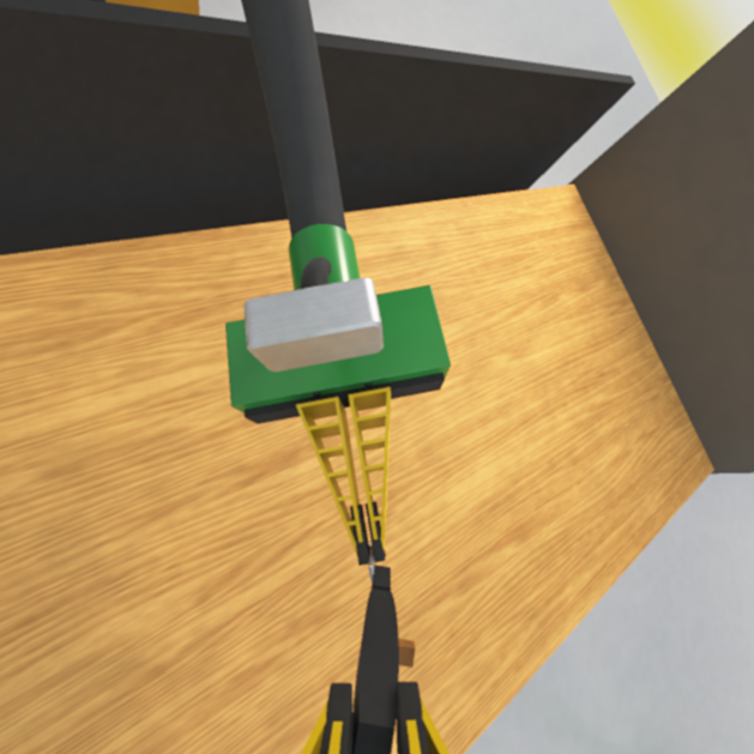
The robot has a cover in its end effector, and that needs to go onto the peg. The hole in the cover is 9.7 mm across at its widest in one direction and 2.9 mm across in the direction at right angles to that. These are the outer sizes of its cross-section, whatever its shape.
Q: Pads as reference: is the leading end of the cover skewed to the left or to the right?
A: Right
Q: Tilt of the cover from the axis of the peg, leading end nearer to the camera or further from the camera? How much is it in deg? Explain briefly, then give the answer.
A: Leading end at [380, 580]
50 mm back along its center line: [377, 643]
If it were straight, that would be at [379, 638]
The difference has a component of 5.1 px further from the camera
At about 2.81 px/mm, that's 5.1 / 2.81 = 1.8 mm
Its tail end leans asin(1.8 / 50) = 2° that way, so its leading end points nearer to the camera
Answer: Nearer, 2°
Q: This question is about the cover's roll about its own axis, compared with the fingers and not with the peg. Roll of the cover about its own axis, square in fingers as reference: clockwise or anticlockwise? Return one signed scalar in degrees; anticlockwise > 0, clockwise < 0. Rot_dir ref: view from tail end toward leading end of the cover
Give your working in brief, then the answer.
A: Across its leading end, its midline runs from [372, 579] to [388, 582]
Square in the fingers, that would run from [372, 580] to [388, 580]
So it's rolled about 9° clockwise
Answer: -9
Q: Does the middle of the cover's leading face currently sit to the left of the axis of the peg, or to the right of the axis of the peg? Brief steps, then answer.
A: Leading end at [380, 580], peg at [371, 574]
Gap along the axis ≈ 7.6 mm
Pushed straight on, it lands at [380, 574]
Its miss has a component of 9.2 px to the right
Scale that way ≈ 1.84 px/mm
Offset = 9.2 / 1.84 = 5.0 mm
Answer: Right
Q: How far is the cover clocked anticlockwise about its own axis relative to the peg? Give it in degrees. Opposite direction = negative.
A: -19
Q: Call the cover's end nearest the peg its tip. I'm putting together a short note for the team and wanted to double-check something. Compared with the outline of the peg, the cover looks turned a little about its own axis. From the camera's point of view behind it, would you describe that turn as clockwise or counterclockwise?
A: Clockwise
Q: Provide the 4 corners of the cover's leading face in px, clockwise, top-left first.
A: [374, 564], [390, 567], [386, 597], [370, 594]
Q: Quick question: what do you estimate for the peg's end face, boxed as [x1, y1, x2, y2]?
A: [369, 566, 373, 581]
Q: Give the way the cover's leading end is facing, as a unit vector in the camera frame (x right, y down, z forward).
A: [0.03, 0.05, 1.00]
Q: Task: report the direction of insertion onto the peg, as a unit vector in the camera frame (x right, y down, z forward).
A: [0.01, 0.09, 1.00]
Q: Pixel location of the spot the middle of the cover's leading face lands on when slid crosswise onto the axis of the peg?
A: [370, 580]
